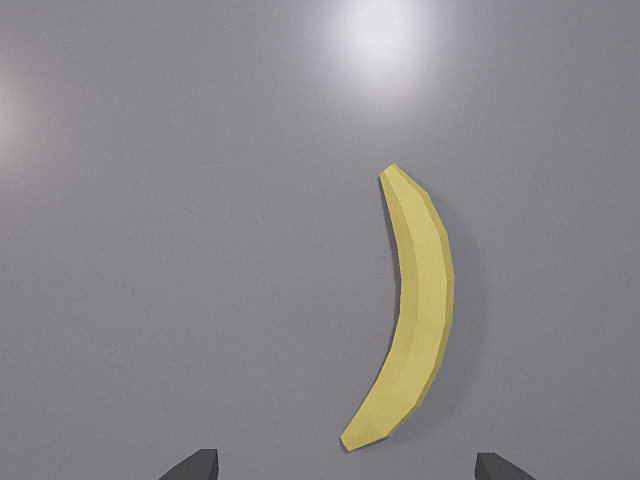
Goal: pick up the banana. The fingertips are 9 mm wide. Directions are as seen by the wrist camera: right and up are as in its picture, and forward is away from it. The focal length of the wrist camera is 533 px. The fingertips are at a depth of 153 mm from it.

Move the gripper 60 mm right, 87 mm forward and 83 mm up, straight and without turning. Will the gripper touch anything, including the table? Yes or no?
No
